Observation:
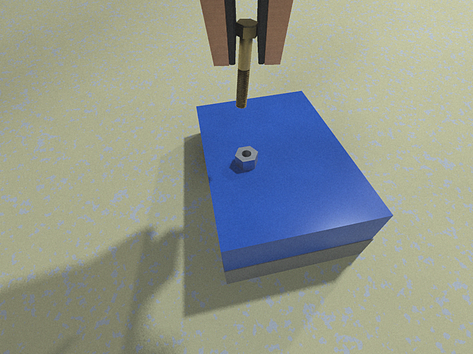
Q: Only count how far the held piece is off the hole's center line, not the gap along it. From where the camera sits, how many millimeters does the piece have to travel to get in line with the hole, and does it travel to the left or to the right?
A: 1.8 mm, to the right
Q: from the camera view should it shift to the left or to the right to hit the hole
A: to the right
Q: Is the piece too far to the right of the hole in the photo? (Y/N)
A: N
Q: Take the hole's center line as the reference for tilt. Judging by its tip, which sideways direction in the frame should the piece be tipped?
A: Right
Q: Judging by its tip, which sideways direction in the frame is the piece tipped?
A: Left
